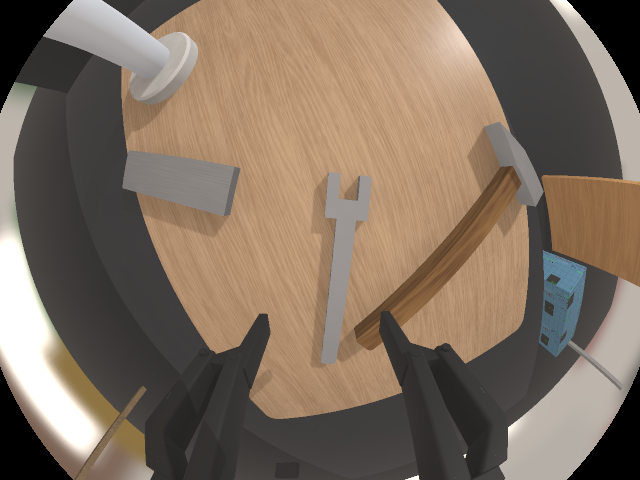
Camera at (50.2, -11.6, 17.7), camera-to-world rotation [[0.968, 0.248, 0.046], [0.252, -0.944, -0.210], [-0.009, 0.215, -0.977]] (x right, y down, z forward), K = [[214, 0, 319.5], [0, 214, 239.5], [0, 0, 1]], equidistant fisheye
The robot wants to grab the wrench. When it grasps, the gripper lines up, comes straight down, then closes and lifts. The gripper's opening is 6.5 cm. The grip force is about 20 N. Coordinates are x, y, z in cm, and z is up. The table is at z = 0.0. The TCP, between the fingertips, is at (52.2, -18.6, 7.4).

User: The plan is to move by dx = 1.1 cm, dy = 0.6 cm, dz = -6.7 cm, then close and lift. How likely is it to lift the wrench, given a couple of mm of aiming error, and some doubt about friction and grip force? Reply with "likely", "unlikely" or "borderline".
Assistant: borderline

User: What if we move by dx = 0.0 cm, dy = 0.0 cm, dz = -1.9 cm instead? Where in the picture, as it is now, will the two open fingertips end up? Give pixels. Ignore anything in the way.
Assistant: (275, 308) and (373, 306)

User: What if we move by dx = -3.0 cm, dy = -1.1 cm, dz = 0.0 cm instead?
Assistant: (221, 323) and (324, 328)

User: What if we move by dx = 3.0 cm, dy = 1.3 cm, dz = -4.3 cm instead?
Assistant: (323, 287) and (406, 283)

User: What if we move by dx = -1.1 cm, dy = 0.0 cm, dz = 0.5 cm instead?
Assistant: (248, 323) and (363, 324)
